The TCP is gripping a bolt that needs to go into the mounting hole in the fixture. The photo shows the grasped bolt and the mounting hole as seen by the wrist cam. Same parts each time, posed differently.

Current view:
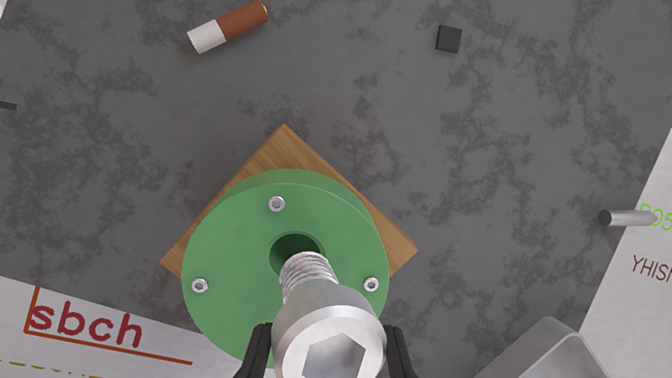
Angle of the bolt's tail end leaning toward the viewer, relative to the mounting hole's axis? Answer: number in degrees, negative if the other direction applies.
-0.1
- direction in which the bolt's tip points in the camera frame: [-0.23, -0.28, 0.93]
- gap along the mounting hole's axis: 12 mm

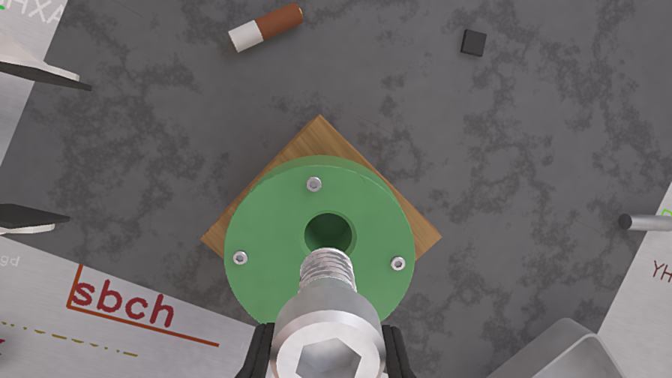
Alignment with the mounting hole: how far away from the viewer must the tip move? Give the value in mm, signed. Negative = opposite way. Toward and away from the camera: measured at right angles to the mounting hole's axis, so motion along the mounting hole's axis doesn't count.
-3
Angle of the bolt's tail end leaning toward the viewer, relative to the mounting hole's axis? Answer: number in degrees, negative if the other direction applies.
-4.8
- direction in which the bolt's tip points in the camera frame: [-0.03, -0.33, 0.94]
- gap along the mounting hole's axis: 25 mm

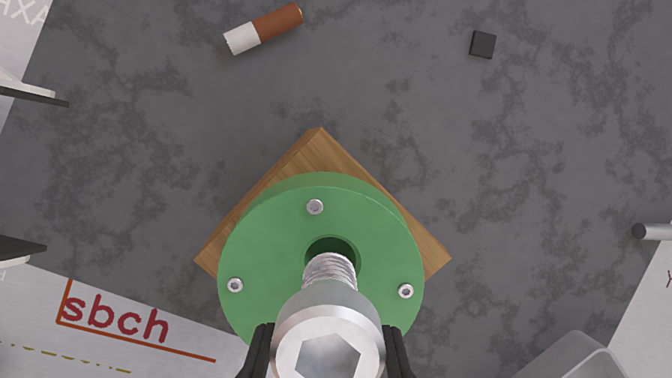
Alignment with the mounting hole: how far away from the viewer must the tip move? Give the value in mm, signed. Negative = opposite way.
0
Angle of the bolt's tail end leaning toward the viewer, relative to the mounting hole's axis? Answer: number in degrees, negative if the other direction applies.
0.0
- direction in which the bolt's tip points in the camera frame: [-0.01, -0.26, 0.96]
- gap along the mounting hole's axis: 10 mm

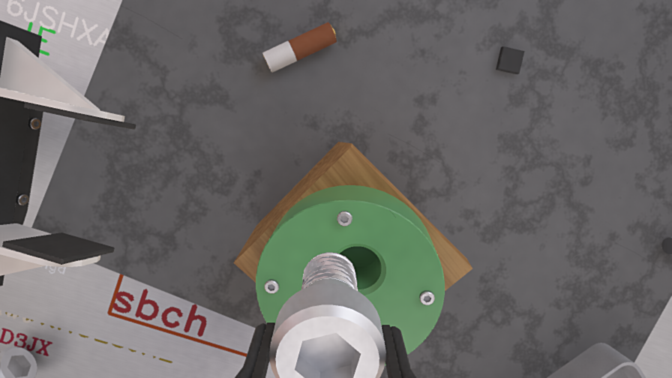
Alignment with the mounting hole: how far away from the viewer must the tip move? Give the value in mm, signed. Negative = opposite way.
9
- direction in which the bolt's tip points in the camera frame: [-0.01, -0.26, 0.96]
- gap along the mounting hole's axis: 24 mm

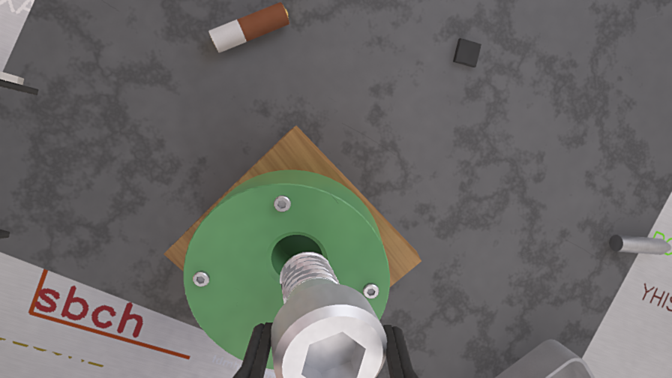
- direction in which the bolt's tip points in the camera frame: [-0.23, -0.27, 0.93]
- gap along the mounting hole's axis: 12 mm

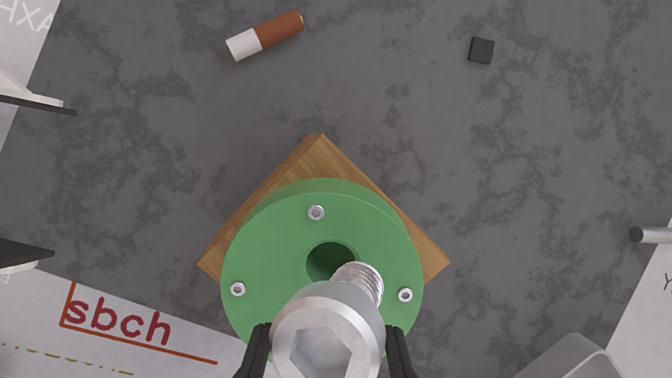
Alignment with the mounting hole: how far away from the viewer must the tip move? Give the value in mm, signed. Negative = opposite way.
-1
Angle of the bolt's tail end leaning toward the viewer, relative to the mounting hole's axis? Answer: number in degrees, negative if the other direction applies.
6.5
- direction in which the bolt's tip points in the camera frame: [0.26, -0.15, 0.95]
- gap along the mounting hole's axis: 14 mm

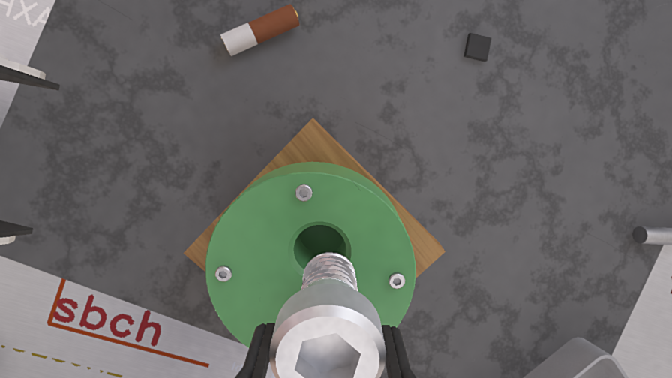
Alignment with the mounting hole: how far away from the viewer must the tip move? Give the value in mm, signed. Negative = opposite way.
-5
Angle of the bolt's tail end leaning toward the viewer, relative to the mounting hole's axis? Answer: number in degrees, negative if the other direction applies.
-2.5
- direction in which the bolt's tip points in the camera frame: [-0.01, -0.26, 0.96]
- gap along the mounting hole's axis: 9 mm
